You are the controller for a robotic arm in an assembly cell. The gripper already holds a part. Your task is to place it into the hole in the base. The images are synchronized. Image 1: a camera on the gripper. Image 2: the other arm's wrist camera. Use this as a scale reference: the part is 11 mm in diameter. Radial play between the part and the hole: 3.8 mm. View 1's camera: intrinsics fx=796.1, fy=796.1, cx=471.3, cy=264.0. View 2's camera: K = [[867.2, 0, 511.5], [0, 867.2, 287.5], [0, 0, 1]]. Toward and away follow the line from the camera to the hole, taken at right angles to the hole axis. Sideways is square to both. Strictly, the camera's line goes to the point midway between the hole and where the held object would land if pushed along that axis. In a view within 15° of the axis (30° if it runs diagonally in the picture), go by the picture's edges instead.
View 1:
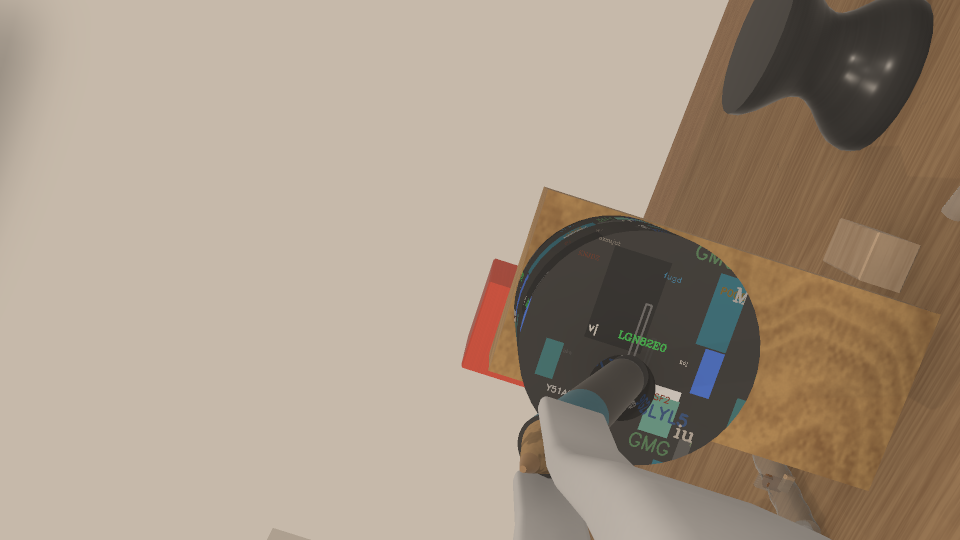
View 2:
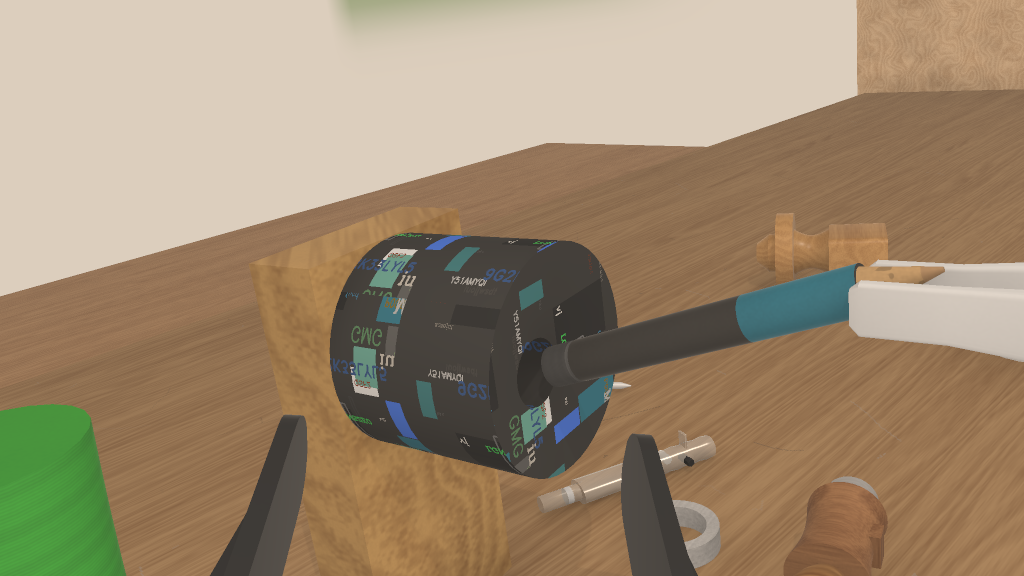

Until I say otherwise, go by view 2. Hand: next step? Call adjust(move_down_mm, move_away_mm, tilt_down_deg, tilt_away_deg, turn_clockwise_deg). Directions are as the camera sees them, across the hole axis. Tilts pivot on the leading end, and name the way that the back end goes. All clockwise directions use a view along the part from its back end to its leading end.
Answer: adjust(2.0, -4.0, 18, 9, 0)
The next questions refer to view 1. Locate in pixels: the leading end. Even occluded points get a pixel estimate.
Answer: (628, 374)
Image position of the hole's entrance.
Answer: (621, 388)
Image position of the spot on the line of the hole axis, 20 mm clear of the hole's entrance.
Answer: (633, 411)
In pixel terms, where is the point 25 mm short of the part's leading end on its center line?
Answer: (611, 389)
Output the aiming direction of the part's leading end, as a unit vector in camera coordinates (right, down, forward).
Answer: [0.35, -0.01, 0.94]
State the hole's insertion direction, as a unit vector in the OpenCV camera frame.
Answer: [0.03, -0.13, 0.99]
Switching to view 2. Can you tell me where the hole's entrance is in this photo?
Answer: (537, 372)
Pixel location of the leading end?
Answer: (551, 367)
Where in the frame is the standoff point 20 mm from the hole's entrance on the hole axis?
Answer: (604, 383)
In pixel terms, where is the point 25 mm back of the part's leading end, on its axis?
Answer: (628, 348)
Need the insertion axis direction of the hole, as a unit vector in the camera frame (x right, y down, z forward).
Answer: [-0.81, -0.08, 0.58]
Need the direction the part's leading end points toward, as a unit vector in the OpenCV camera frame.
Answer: [-0.73, 0.25, 0.64]
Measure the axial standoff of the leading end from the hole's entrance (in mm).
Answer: 2
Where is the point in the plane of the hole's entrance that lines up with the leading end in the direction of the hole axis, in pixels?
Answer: (546, 366)
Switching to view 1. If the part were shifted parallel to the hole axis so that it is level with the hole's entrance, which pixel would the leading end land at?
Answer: (627, 372)
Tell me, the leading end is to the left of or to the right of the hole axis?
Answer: right
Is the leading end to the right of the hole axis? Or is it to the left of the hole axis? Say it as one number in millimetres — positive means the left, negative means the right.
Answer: -3
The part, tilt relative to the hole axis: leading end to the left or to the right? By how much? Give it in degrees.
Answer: 13° right
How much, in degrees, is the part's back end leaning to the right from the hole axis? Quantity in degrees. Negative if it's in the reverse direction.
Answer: -13
